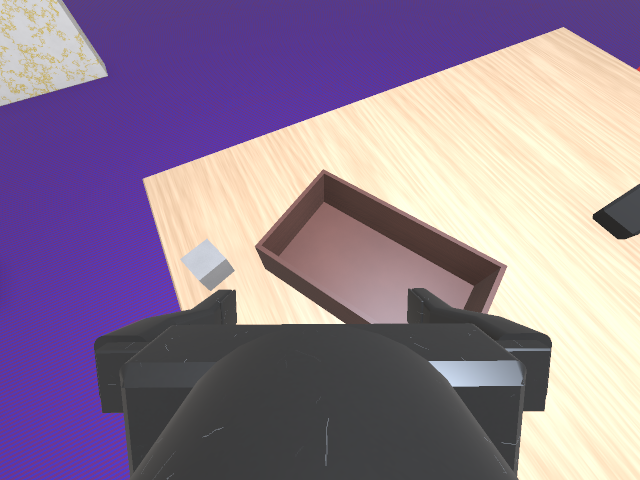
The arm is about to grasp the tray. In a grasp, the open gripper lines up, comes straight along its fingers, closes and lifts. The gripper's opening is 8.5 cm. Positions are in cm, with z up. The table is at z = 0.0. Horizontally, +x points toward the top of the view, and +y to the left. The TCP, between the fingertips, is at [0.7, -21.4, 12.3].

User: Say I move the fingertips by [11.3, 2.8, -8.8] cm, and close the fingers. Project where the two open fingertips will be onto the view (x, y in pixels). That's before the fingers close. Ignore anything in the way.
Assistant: [246, 212] and [336, 211]

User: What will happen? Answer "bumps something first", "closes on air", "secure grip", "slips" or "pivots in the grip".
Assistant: secure grip

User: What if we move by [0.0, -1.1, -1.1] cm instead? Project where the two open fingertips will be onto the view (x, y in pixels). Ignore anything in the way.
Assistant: [262, 311] and [421, 310]

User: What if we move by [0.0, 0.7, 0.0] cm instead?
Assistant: [222, 305] and [393, 304]

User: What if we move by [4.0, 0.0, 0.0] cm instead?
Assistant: [246, 235] and [397, 234]

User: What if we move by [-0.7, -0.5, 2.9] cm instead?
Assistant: [227, 304] and [441, 303]
